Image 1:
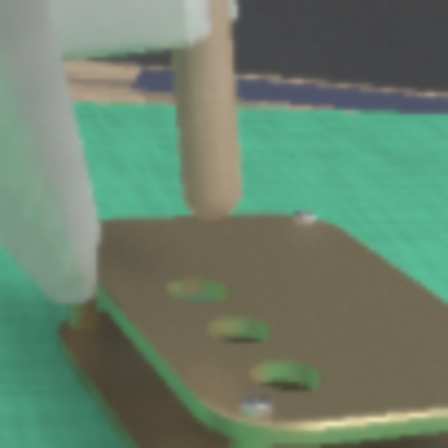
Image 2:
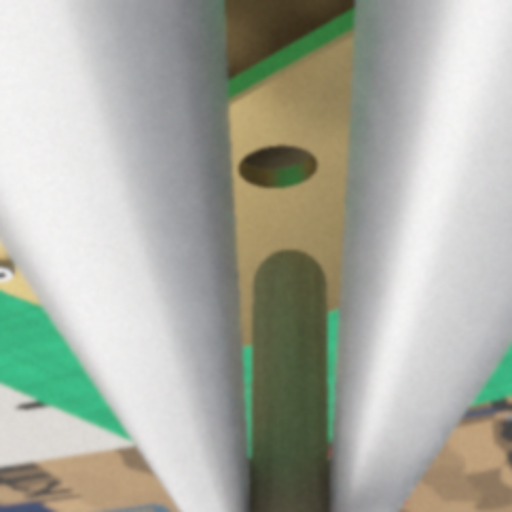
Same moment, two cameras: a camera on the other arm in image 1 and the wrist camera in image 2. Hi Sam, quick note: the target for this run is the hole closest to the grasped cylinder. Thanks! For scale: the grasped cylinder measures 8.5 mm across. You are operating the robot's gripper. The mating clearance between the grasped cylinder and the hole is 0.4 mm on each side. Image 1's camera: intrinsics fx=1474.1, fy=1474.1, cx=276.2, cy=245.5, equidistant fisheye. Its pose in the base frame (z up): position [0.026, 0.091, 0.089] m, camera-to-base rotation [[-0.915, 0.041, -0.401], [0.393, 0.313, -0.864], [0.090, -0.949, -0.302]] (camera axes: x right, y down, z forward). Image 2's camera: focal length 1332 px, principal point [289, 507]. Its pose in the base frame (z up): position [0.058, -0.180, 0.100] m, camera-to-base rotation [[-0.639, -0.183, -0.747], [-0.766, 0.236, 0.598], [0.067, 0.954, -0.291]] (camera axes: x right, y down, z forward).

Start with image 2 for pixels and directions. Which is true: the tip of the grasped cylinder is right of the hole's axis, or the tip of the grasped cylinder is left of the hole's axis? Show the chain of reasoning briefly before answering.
Tip at [289, 256], hole at [278, 167]
Gap along the axis ≈ 11.0 mm
Pushed straight in, it lands at [283, 172]
Its miss has a component of 5.2 px right
Scale that way ≈ 8.58 px/mm
Offset = 5.2 / 8.58 = 0.6 mm
Answer: right
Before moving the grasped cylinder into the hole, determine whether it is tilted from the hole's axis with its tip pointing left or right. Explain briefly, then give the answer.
Tip at [289, 256]
30 mm back along its center line: [289, 493]
If it were straight, that would be at [308, 506]
The difference has a component of 17.4 px left
At about 9.38 px/mm, that's 17.4 / 9.38 = 1.9 mm
Its rear end leans asin(1.9 / 30) = 4° that way, so its tip points right
Answer: right
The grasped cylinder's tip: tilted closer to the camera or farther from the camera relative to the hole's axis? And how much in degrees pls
farther, 8°
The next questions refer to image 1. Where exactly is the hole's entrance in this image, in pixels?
[199, 289]
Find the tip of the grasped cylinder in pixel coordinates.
[213, 217]
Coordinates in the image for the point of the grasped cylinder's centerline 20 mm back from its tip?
[203, 81]
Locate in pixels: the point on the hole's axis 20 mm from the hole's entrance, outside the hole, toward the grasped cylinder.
[209, 156]
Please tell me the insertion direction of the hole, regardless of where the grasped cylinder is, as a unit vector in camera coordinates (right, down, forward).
[-0.09, 0.95, 0.30]
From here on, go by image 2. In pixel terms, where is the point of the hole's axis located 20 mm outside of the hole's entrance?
[289, 324]
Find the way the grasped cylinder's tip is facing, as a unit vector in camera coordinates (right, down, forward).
[0.00, -0.91, 0.41]
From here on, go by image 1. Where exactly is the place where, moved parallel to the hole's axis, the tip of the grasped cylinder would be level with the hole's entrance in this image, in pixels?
[207, 289]
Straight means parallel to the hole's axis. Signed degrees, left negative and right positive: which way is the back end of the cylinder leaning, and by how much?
-8°
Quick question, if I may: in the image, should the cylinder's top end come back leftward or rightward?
It should come back 8° rightward.
